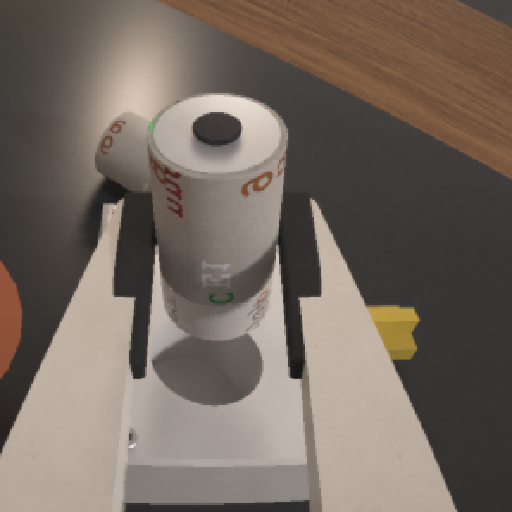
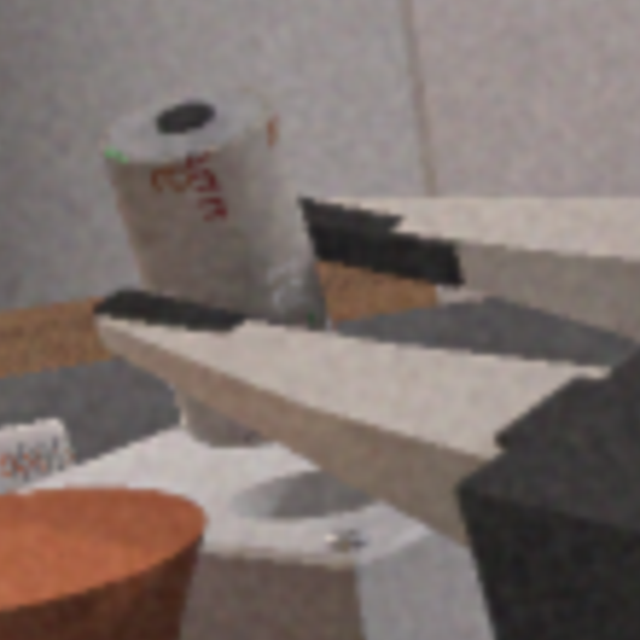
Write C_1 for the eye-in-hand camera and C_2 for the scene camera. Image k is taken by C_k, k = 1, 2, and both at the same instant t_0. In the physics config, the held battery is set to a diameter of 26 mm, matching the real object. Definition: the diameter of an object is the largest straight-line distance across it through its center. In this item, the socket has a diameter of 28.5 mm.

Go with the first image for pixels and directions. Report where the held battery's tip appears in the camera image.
[217, 296]

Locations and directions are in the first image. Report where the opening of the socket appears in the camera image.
[207, 356]

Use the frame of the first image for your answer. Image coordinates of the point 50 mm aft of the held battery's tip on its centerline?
[217, 131]

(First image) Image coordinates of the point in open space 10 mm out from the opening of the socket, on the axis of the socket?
[216, 332]

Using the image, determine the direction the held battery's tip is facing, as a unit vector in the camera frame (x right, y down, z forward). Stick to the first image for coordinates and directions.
[0.00, 0.75, 0.66]

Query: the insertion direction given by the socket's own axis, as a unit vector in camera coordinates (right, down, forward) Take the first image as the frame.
[-0.23, 0.79, 0.57]

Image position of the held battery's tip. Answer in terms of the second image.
[267, 408]

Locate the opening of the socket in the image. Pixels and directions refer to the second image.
[319, 493]

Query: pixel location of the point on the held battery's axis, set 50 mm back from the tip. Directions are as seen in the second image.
[185, 121]

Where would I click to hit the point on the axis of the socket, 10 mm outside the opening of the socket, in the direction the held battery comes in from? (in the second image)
[310, 431]

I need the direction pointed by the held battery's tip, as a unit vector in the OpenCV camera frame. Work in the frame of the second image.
[0.13, 0.87, 0.47]

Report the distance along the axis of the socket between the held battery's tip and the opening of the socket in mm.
13.2 mm

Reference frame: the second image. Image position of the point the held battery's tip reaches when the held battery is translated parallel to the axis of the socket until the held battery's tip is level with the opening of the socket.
[279, 488]

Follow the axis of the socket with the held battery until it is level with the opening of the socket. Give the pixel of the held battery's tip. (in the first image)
[205, 329]

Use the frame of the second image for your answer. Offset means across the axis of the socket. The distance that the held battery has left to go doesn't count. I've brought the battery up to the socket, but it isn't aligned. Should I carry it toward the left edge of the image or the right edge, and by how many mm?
The right edge, 6.0 mm

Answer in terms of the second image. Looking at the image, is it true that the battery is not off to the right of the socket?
Yes

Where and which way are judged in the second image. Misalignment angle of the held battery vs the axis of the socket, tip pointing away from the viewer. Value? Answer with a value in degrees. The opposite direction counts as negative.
+13

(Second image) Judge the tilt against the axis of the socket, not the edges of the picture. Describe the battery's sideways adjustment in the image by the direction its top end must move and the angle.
Right, 7°

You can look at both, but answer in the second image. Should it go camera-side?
Yes.

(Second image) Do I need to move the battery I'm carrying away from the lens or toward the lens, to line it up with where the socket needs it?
I need to move it toward the lens.

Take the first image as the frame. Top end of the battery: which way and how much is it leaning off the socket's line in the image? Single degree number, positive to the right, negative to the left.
-11°

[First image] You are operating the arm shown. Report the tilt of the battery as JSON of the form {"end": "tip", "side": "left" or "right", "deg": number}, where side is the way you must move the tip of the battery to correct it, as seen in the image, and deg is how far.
{"end": "tip", "side": "left", "deg": 11}
